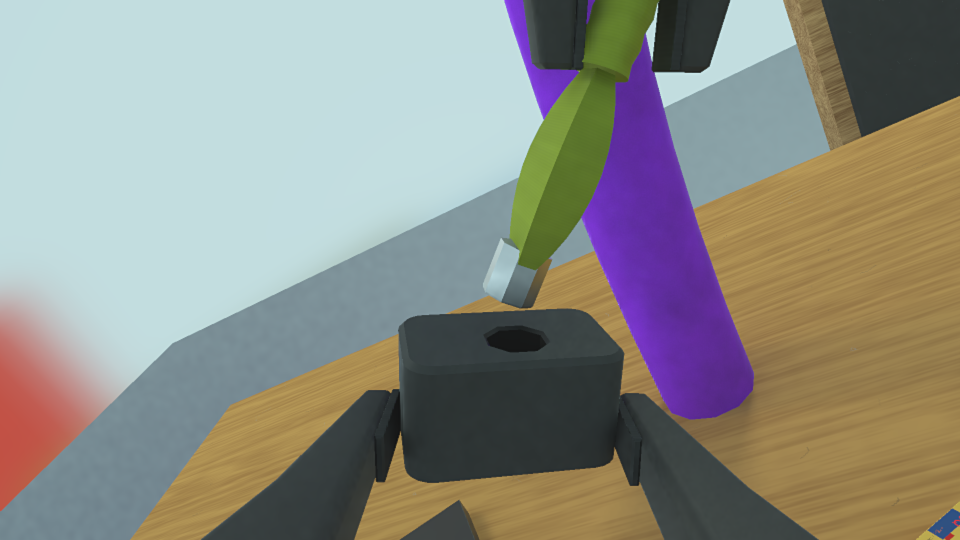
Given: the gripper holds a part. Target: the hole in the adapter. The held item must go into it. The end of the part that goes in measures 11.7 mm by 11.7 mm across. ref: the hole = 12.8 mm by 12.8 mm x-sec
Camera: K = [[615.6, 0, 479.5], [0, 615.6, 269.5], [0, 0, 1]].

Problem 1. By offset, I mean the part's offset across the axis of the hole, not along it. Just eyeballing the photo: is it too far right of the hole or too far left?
It's too far left.

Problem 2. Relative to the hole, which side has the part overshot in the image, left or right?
Left

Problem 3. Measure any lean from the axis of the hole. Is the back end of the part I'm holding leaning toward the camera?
No.

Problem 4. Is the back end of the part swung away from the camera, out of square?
Yes

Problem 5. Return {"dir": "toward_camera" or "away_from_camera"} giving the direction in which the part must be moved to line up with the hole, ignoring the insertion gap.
{"dir": "toward_camera"}

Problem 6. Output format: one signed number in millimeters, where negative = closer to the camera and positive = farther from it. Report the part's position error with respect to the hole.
4.9

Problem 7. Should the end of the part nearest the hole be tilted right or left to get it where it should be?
right

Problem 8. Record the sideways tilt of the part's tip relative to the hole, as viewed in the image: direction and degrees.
Left, 19°

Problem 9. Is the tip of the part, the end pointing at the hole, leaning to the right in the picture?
No
